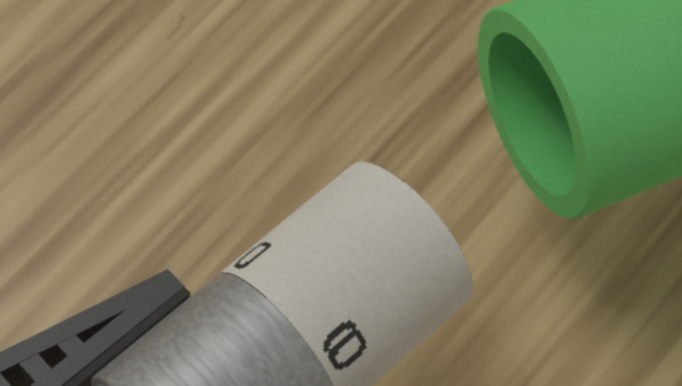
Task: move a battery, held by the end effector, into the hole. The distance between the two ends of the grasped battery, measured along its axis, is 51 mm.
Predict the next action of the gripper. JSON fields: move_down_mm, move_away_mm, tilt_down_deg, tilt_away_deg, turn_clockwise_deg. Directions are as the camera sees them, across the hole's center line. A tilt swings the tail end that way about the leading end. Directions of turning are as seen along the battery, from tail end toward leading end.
{"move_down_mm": -9.7, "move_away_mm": 3.2, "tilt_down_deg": -17, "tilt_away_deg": 7, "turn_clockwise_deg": 0}
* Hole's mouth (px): [530, 114]
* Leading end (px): [410, 232]
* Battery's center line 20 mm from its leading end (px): [310, 316]
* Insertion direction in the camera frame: [0.92, -0.34, 0.21]
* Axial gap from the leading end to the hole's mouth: 25.3 mm
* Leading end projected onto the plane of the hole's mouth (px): [562, 171]
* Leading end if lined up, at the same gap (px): [380, 172]
